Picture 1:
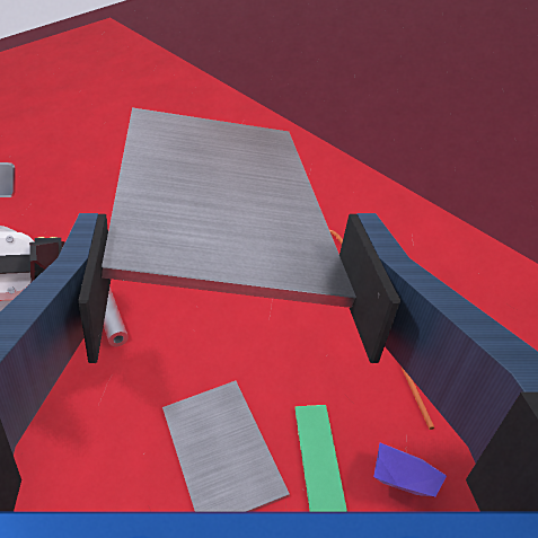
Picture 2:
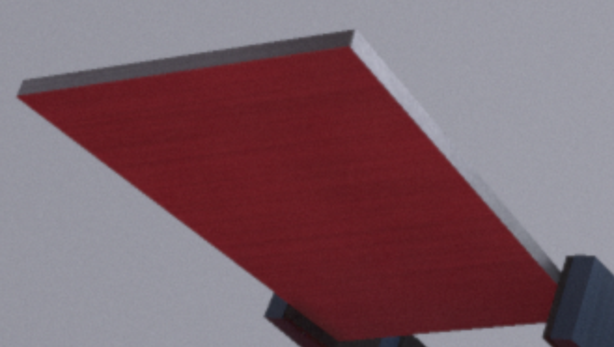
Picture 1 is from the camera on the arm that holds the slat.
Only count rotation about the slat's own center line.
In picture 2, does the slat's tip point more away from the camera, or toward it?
Toward
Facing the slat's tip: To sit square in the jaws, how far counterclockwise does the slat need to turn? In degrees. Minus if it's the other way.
-9
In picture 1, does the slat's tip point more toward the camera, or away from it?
Away
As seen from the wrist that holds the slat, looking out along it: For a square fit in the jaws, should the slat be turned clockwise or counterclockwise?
Counterclockwise
